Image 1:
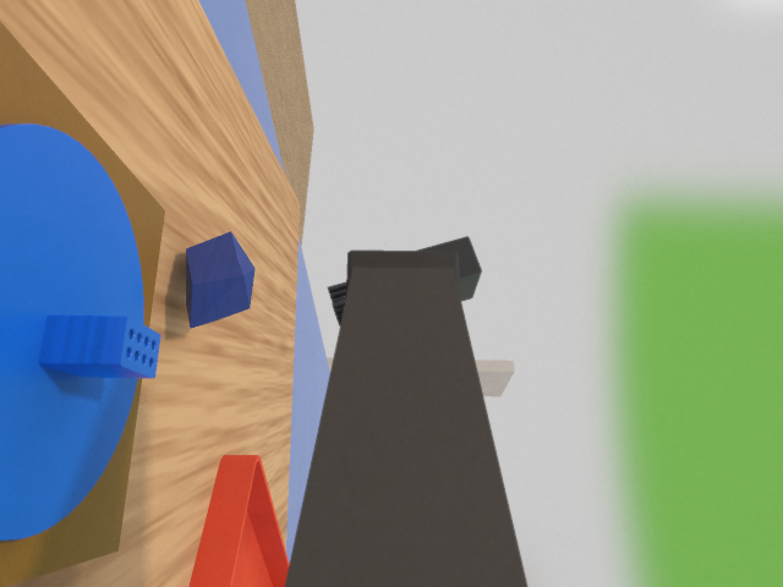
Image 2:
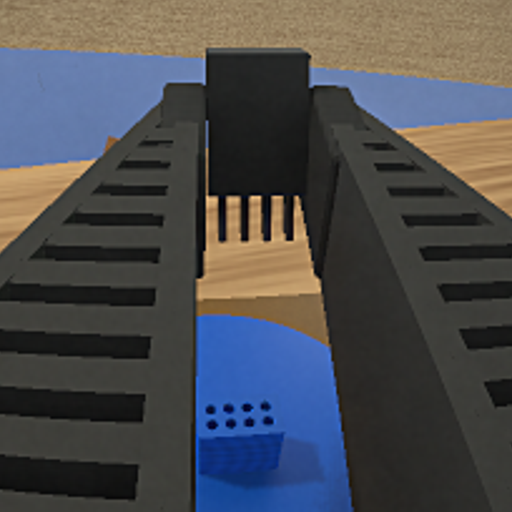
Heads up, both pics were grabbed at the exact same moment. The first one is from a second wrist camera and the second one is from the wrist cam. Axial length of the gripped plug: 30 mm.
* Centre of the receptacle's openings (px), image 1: [142, 348]
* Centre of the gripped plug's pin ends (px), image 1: [333, 307]
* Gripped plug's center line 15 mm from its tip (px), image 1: [404, 287]
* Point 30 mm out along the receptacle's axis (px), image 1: [296, 351]
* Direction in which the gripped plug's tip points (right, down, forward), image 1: [-0.96, 0.27, -0.09]
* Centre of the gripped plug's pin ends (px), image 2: [255, 236]
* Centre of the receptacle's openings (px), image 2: [239, 415]
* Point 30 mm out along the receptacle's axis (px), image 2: [248, 307]
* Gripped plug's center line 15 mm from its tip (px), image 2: [255, 145]
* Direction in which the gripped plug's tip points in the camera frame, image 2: [0.01, 0.96, 0.27]
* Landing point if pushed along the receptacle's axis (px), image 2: [243, 375]
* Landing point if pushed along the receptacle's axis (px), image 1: [152, 304]
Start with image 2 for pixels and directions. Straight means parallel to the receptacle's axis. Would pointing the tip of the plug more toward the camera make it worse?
Yes
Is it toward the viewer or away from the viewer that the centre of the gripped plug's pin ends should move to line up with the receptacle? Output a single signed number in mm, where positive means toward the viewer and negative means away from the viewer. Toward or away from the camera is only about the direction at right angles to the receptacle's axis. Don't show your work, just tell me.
10
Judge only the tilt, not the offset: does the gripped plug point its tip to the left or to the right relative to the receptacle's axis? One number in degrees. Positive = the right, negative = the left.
3
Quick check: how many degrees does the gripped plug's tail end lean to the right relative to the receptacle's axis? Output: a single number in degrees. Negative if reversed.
-3
